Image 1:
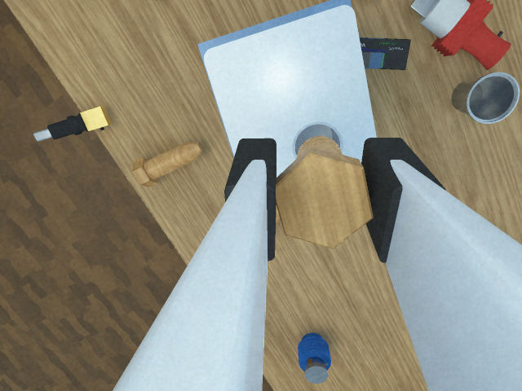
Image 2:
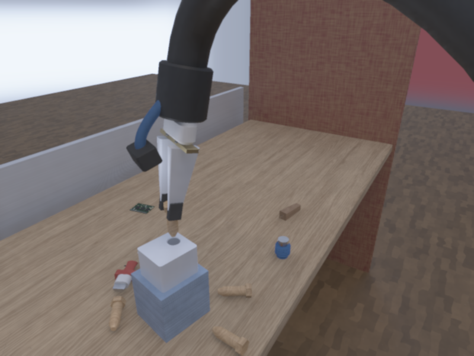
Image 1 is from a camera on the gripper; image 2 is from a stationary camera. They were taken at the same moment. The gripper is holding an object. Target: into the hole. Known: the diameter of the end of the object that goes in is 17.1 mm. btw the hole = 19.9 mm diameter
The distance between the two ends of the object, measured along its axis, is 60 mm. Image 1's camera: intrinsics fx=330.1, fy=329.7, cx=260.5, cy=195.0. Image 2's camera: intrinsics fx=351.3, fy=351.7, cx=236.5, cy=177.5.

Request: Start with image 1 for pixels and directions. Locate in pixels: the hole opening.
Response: (317, 147)

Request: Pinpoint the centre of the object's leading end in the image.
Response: (318, 152)

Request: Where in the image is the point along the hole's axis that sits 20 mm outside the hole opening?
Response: (323, 157)

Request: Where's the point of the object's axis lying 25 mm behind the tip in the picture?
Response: (319, 168)

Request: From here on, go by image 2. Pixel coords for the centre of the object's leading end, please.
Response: (173, 235)

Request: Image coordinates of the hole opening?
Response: (173, 240)

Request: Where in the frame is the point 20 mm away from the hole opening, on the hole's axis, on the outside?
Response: (172, 230)

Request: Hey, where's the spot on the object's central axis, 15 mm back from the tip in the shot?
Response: (172, 227)

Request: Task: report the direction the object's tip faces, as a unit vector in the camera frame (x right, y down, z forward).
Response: [-0.04, 0.86, 0.51]

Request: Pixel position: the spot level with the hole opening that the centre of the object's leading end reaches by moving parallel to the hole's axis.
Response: (173, 241)

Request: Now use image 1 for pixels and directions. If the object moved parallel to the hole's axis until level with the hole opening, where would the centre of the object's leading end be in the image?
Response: (316, 147)

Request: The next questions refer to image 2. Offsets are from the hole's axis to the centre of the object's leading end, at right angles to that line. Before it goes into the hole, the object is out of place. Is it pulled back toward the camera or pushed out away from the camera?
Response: Pulled back

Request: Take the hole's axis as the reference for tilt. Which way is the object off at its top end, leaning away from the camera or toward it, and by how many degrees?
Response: Toward the camera, 5°

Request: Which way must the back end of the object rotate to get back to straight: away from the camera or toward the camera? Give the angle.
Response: Away from the camera, 5°
